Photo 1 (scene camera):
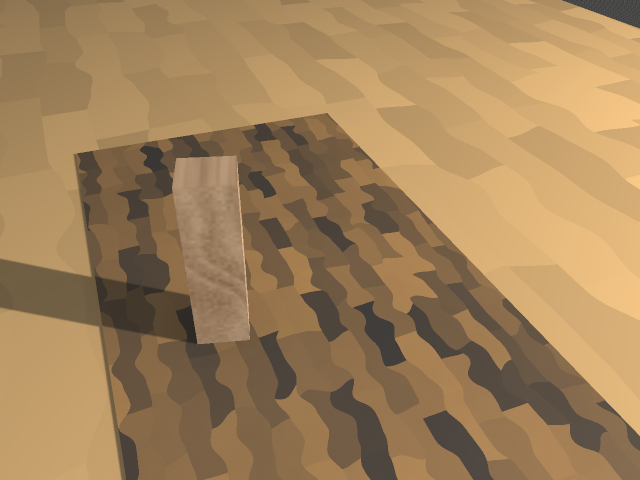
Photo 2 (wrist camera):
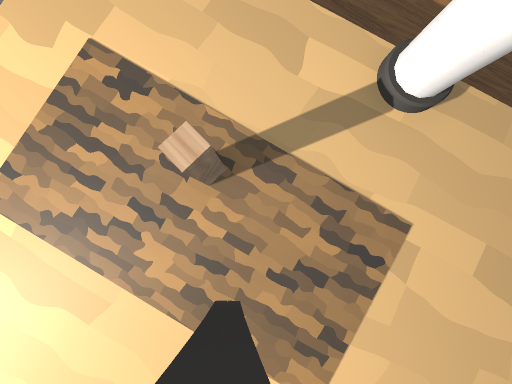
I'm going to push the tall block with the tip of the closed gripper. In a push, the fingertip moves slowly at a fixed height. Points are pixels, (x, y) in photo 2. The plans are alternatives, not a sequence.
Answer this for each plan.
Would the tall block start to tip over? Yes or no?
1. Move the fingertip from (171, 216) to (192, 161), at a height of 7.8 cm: Yes
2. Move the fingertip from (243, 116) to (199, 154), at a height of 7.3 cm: Yes
